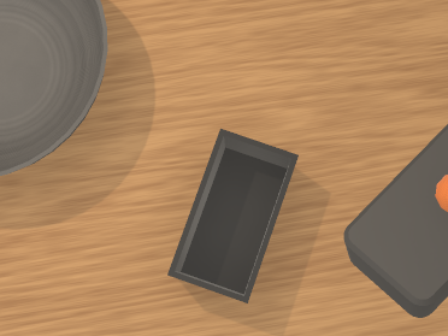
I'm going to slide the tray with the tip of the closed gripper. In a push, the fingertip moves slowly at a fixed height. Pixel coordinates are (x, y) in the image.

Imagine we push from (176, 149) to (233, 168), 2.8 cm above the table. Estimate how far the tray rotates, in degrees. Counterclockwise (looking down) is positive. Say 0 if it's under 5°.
-20
